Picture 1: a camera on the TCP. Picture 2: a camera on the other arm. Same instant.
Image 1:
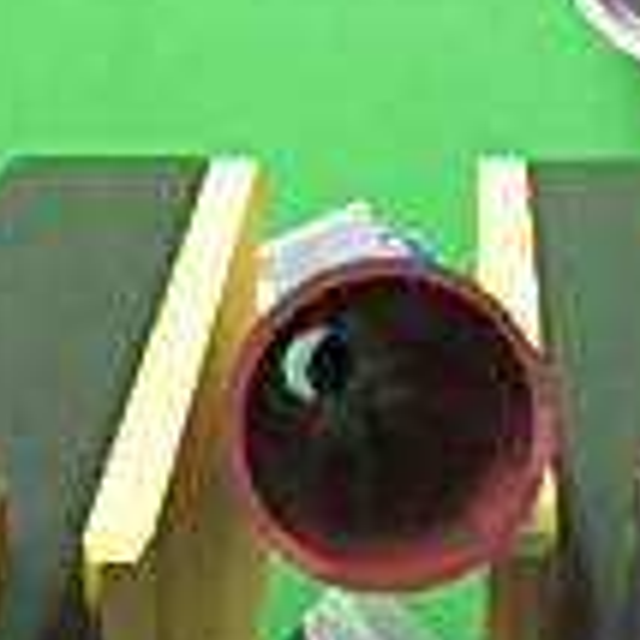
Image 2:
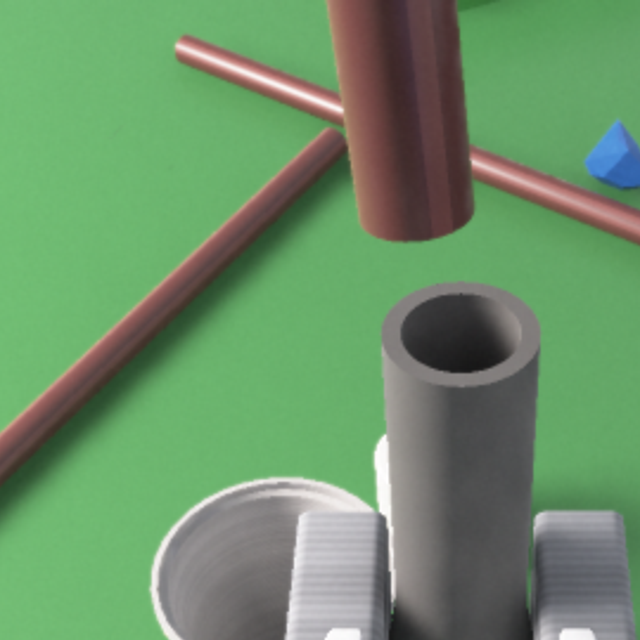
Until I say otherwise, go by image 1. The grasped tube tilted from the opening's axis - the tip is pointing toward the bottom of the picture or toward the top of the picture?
down
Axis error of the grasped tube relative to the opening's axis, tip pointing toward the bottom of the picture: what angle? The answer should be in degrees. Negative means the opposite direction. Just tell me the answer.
7
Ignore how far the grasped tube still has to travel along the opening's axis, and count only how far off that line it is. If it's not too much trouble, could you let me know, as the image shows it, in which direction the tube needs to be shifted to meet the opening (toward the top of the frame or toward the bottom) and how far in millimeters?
Toward the bottom of the frame, 2.3 mm
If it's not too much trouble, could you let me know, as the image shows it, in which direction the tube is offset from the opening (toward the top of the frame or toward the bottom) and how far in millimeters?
Toward the top of the frame, 2.3 mm
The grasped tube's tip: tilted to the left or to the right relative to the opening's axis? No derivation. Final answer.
left
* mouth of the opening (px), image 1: [347, 370]
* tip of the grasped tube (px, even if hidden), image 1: [319, 364]
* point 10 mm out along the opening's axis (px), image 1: [342, 383]
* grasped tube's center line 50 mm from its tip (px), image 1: [325, 370]
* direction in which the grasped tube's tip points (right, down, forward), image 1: [-0.10, 0.17, 0.98]
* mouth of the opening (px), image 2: [461, 332]
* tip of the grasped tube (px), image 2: [417, 212]
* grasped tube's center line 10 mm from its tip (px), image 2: [400, 76]
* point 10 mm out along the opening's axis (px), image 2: [461, 225]
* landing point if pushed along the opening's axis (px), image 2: [420, 342]
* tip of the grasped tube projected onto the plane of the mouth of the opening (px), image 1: [326, 349]
